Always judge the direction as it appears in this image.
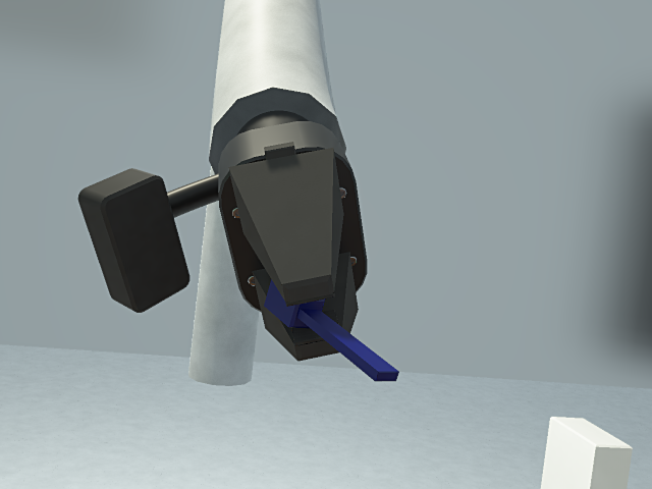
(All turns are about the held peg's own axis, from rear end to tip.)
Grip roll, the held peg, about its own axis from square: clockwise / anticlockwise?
clockwise

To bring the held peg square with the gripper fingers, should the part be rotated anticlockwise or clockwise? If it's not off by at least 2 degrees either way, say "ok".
anticlockwise
